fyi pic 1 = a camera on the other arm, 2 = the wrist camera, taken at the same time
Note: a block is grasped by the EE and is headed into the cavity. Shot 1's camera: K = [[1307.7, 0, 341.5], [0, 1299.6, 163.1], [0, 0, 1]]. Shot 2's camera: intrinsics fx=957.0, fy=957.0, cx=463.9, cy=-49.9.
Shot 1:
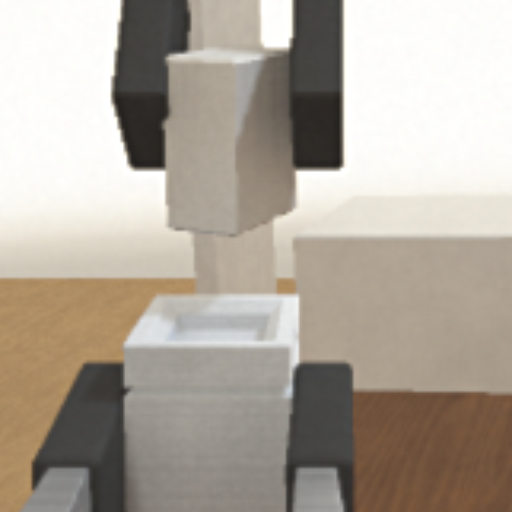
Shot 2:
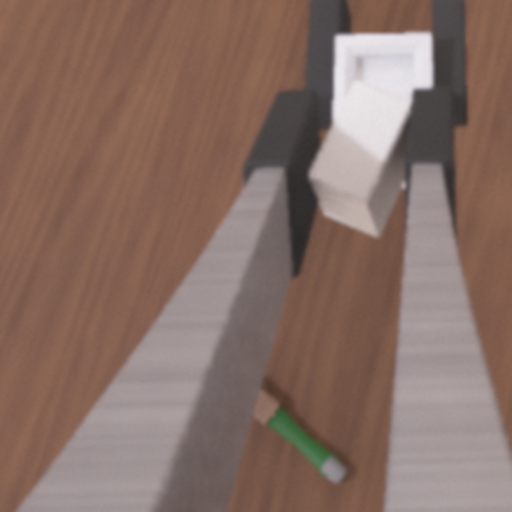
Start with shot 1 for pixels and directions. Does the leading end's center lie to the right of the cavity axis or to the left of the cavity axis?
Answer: Right

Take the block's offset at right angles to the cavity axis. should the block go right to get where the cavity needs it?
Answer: no

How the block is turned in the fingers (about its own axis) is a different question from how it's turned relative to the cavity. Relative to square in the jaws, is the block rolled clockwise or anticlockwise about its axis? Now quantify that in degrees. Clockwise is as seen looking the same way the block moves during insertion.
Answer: Clockwise, 24.0°

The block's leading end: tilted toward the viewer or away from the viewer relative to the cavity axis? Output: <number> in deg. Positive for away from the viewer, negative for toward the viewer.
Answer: 4.0

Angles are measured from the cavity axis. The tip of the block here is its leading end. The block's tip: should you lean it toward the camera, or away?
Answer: toward

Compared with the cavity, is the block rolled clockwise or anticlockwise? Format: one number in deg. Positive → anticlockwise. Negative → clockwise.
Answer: -24.0

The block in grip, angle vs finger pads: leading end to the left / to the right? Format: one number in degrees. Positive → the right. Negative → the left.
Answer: -0.5

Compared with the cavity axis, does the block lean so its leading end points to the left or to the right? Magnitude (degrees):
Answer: Right, 0.1°

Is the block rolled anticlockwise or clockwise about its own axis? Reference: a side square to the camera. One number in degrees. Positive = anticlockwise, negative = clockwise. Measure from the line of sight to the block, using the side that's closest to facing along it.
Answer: -28.8

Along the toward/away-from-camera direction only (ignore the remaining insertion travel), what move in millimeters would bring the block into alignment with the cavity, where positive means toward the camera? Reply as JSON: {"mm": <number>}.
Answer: {"mm": 19.0}

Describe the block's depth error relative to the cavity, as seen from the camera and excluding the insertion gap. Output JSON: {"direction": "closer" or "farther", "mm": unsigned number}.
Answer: {"direction": "farther", "mm": 19.0}
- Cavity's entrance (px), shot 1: (217, 318)
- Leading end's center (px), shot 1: (234, 220)
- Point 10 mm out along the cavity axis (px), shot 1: (216, 243)
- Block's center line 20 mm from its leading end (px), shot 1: (232, 83)
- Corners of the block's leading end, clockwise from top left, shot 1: (172, 229), (233, 204), (292, 211), (235, 236)
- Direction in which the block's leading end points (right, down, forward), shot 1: [0.00, 0.98, 0.18]
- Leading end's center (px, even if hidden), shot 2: (373, 180)
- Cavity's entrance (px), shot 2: (383, 98)
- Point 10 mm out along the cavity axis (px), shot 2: (379, 83)
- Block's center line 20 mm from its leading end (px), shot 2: (363, 147)
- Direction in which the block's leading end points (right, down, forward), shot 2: [0.01, 0.49, 0.87]
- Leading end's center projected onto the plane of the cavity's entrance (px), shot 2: (378, 190)
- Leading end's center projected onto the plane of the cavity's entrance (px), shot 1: (235, 288)
